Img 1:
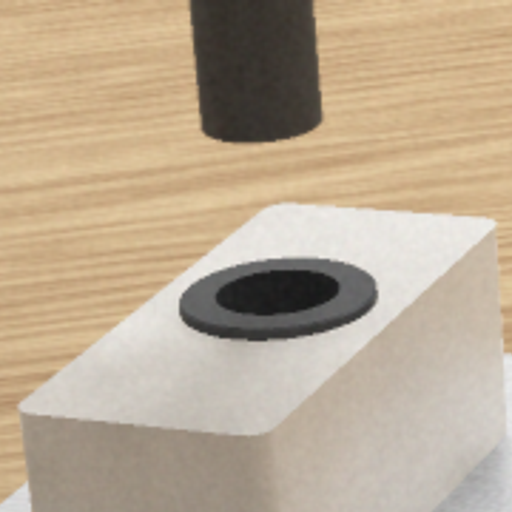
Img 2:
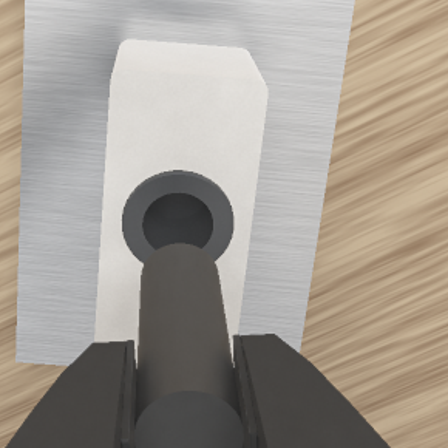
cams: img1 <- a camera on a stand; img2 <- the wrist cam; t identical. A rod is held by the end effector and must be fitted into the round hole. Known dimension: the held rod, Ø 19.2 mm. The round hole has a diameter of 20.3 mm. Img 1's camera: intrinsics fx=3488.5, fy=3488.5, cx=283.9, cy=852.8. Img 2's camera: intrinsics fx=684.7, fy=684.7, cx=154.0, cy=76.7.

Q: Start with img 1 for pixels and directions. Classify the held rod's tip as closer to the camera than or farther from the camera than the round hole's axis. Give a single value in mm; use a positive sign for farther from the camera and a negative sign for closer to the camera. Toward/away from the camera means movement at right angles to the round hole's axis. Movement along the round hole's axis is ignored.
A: 0
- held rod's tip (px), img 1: (262, 123)
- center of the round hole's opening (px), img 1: (277, 292)
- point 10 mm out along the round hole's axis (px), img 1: (272, 232)
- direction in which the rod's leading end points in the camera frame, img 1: [0.08, 0.87, 0.49]
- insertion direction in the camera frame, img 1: [0.09, 0.87, 0.49]
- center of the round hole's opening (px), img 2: (177, 225)
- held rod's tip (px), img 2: (179, 278)
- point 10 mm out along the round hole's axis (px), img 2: (178, 242)
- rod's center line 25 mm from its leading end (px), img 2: (183, 344)
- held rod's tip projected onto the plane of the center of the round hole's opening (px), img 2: (177, 224)
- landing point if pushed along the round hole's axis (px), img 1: (277, 291)
